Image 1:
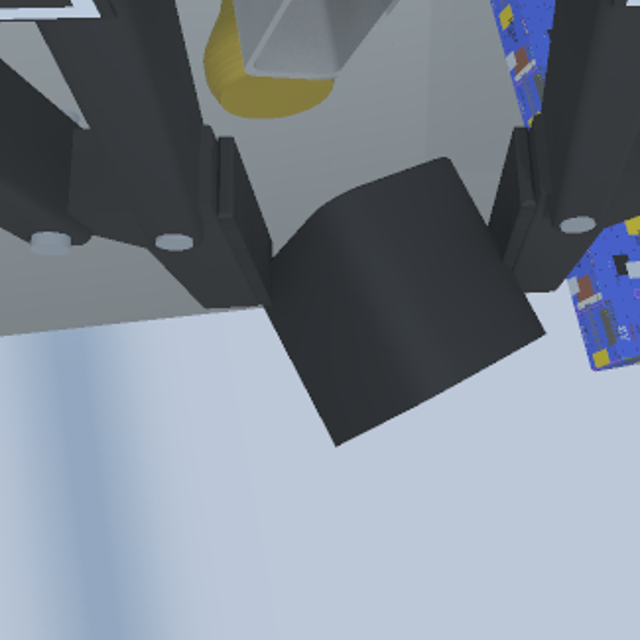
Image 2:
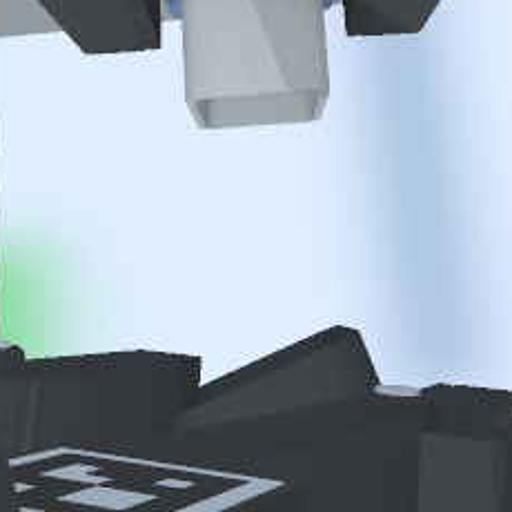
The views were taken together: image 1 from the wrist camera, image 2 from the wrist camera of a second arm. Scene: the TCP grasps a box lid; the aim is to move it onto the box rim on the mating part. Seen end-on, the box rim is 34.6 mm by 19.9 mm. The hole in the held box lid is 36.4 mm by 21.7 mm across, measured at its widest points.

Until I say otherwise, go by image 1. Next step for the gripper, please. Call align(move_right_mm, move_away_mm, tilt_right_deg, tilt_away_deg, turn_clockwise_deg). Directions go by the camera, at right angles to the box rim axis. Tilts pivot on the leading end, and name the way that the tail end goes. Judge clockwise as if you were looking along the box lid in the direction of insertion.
align(2.0, -0.6, -17, -7, -1)
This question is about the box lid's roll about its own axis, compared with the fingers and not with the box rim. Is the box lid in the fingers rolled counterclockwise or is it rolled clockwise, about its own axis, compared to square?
clockwise
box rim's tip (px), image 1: [322, 31]
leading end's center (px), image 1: [346, 223]
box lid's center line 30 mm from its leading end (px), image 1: [430, 381]
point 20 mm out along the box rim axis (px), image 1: [341, 133]
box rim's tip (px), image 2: [259, 110]
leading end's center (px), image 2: [264, 364]
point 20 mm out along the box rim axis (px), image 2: [267, 247]
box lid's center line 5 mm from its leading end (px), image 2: [277, 398]
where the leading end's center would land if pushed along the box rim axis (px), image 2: [248, 113]
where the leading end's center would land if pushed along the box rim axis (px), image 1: [311, 34]
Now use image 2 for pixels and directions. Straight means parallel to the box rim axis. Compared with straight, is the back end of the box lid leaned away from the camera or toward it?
Toward the camera
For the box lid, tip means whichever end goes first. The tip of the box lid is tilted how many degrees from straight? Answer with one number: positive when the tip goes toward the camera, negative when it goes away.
-2°
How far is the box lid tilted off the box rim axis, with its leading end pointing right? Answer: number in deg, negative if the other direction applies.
-18
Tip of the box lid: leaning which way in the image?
Left
